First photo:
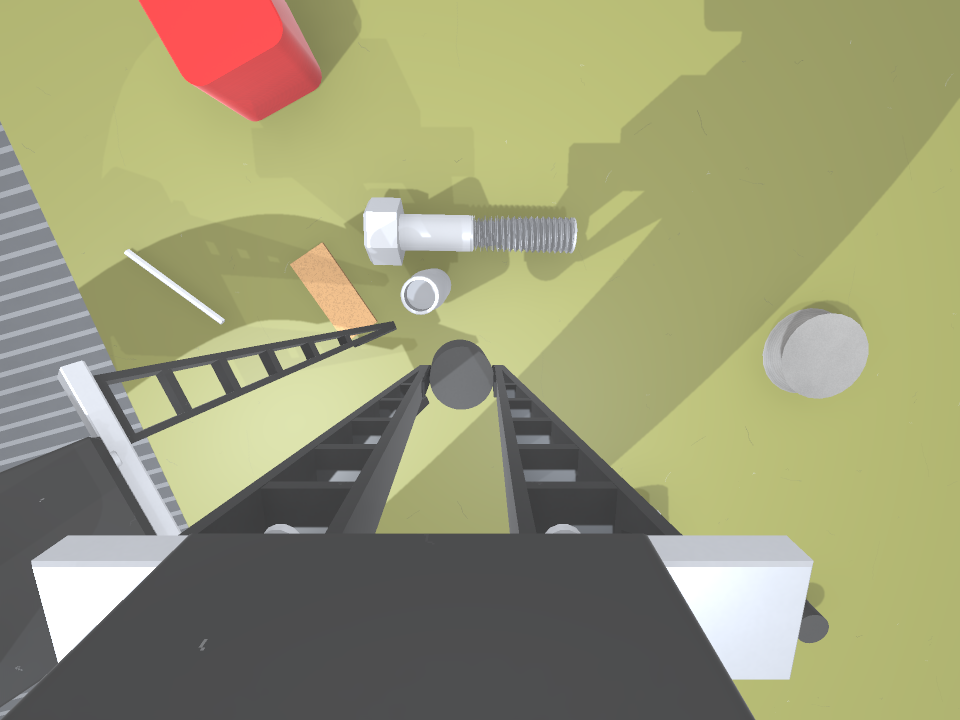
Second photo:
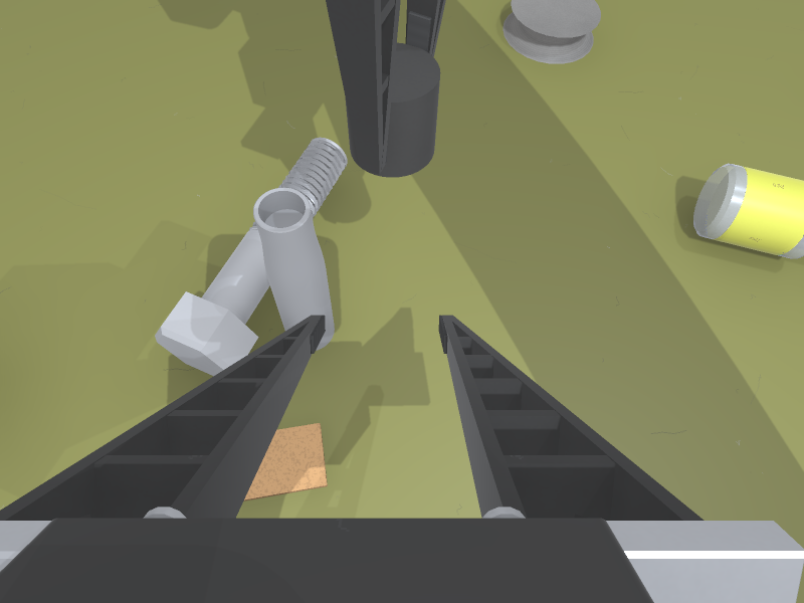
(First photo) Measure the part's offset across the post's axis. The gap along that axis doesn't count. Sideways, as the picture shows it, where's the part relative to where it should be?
Too far right
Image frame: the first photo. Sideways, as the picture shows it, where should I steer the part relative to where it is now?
Further left
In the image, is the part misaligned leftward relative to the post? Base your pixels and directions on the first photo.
No
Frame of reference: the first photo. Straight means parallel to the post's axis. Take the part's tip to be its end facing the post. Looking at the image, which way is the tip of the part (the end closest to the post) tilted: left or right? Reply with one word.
left
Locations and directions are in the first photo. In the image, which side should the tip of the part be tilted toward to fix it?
Right
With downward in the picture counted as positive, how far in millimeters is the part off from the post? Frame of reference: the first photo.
+27 mm
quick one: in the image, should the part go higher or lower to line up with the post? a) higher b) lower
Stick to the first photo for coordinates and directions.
a
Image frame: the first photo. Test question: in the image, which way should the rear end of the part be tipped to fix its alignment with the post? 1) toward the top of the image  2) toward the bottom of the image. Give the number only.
2
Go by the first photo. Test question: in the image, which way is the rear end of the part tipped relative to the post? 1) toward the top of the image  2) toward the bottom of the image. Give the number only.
1
